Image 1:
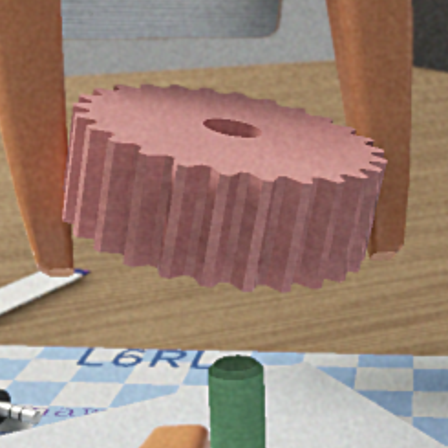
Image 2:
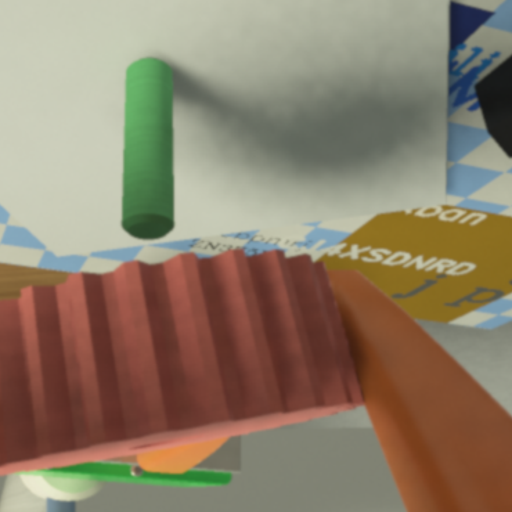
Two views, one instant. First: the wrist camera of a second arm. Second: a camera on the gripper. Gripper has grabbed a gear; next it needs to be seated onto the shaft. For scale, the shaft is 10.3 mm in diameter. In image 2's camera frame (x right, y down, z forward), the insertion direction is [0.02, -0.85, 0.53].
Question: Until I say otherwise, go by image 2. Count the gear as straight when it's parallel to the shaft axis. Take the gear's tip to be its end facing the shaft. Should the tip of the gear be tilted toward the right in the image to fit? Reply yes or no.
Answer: yes
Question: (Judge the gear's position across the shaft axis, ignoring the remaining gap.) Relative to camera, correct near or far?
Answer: Far
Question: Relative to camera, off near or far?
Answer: Near
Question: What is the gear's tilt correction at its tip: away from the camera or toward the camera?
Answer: The tip needs 7° away from the camera.
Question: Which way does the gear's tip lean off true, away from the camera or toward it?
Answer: Toward
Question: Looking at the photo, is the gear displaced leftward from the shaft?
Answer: Yes
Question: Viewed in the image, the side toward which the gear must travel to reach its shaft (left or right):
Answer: Right
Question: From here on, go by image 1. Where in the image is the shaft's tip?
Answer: [235, 362]
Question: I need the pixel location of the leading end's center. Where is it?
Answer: [215, 226]
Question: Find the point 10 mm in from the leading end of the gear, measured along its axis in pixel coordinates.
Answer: [224, 176]
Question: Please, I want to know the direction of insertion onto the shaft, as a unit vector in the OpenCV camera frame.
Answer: [0.02, 0.96, 0.27]
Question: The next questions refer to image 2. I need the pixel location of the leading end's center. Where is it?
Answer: [142, 310]
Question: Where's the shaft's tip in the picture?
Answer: [147, 231]
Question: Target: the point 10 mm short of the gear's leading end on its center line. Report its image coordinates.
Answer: [154, 375]
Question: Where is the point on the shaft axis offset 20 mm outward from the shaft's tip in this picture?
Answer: [147, 333]
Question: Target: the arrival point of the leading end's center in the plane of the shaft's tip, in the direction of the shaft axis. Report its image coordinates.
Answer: [144, 190]
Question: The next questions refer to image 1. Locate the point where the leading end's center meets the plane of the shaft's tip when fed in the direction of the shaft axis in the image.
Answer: [220, 333]
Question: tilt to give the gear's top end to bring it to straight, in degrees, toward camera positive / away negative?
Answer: -6°
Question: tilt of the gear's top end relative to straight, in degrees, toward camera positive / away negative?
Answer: +6°
